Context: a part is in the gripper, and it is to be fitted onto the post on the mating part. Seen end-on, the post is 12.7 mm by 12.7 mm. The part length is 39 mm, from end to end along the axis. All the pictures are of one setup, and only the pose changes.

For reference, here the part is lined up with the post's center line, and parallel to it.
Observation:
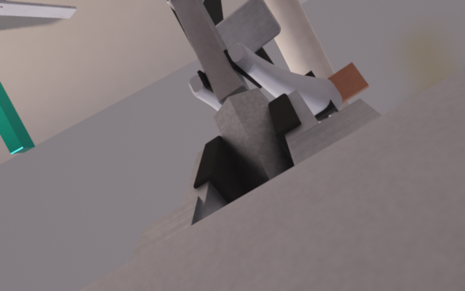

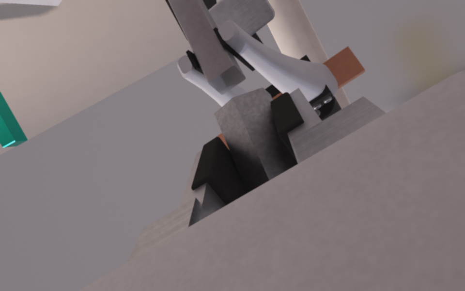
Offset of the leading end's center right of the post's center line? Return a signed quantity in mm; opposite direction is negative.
1.0
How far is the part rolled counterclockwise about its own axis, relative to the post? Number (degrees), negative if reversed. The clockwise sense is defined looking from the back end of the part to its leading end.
0
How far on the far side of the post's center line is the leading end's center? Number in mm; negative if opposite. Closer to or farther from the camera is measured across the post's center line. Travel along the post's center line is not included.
4.6
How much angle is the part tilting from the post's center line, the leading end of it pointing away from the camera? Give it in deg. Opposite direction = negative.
-14
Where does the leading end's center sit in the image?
(242, 103)
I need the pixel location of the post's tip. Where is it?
(227, 80)

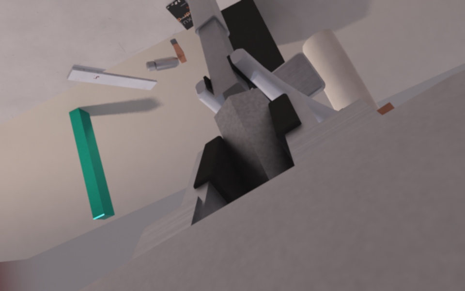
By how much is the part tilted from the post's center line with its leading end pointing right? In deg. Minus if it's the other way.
-6
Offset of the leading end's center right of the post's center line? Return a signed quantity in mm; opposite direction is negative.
1.7
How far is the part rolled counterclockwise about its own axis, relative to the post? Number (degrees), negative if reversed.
-3
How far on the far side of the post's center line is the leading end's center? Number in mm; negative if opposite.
0.8
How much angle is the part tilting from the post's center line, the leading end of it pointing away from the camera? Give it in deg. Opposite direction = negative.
-19
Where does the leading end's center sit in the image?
(241, 108)
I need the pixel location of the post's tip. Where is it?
(234, 99)

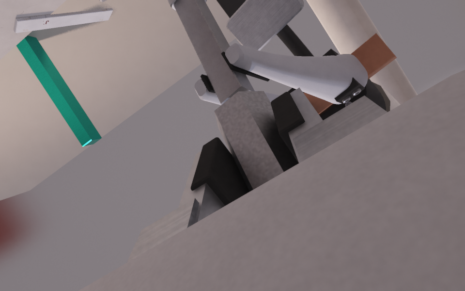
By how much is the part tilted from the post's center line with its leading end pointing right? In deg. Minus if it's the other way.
-2
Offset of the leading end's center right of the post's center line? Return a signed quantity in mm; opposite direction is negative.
-1.7
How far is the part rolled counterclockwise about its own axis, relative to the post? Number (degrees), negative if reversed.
-35
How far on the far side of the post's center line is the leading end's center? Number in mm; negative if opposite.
-3.6
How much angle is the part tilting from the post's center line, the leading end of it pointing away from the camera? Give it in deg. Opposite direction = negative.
0
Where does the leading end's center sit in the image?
(239, 109)
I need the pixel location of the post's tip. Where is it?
(238, 99)

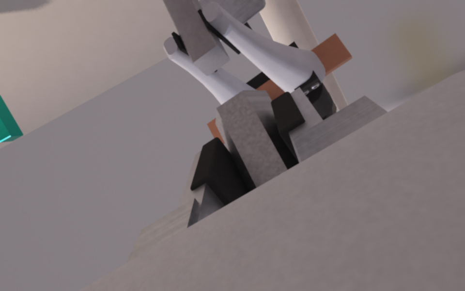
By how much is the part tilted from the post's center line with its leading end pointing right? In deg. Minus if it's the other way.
-1
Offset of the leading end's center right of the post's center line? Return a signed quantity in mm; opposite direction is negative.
1.5
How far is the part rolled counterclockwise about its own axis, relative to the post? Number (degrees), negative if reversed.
30
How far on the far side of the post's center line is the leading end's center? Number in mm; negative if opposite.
8.5
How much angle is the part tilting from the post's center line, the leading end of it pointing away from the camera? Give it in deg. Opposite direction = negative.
-4
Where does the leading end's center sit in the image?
(239, 107)
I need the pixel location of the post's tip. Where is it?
(212, 61)

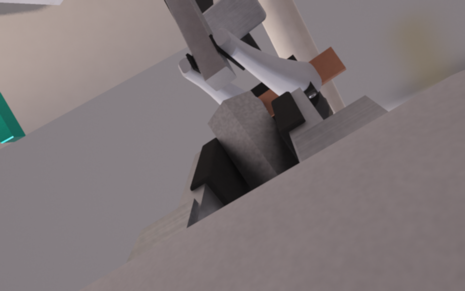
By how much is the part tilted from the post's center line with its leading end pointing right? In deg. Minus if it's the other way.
-8
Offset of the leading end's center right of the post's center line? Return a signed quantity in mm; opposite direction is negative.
-2.0
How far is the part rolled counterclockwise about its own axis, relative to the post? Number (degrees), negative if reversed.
-6
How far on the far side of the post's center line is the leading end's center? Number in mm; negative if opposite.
-9.8
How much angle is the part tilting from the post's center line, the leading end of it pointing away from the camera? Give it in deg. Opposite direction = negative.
2
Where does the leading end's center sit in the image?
(233, 112)
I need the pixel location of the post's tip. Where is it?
(221, 79)

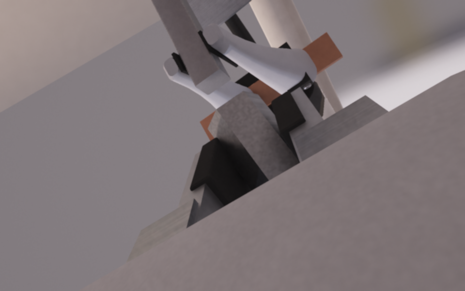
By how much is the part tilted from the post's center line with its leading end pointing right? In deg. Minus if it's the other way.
-8
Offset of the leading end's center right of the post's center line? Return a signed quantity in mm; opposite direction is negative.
1.4
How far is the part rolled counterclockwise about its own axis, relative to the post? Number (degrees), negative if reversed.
12
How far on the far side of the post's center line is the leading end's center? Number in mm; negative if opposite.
1.9
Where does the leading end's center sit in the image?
(232, 110)
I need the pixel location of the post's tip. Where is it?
(213, 82)
